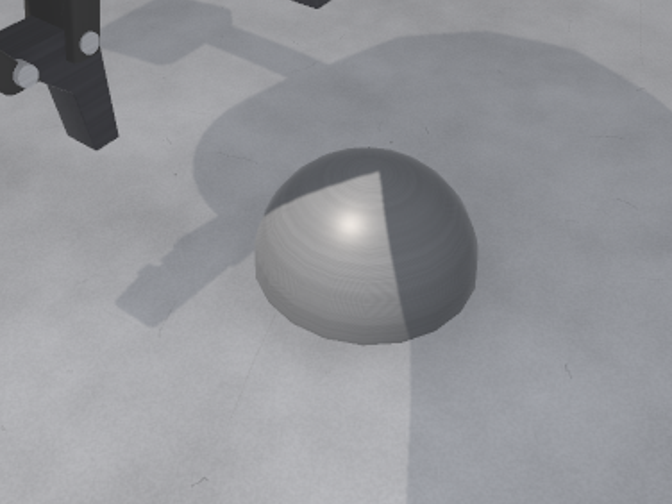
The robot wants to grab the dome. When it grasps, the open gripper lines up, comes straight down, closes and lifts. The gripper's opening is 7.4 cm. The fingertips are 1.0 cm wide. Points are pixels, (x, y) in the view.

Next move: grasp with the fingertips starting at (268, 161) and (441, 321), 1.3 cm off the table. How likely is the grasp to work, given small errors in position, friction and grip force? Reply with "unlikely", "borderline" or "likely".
borderline
